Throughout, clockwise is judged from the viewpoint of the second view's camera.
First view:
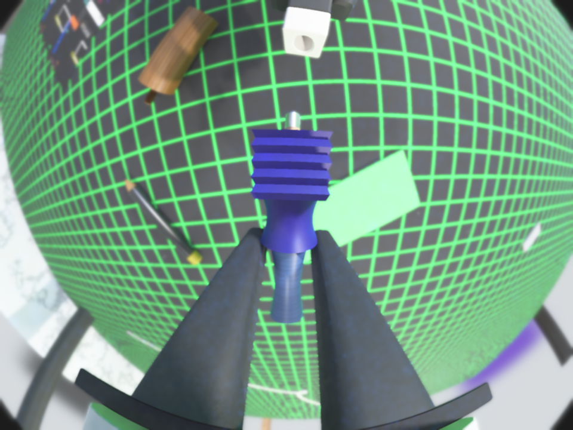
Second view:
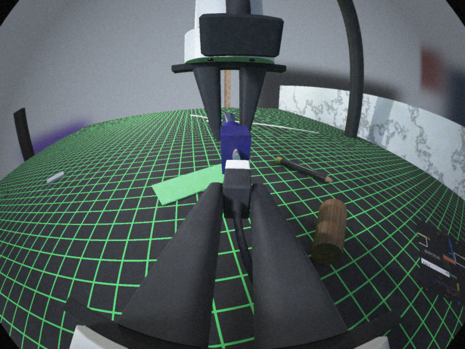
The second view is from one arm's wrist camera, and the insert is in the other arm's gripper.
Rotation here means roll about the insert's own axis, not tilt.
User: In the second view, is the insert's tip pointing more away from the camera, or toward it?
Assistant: toward
